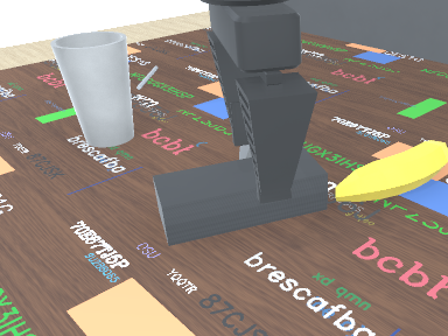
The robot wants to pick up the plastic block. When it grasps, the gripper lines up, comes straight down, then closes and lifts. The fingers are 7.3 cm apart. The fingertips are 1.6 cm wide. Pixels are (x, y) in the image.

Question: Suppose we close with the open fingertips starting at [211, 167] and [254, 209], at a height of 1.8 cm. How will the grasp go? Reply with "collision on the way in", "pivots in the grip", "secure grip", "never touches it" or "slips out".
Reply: secure grip
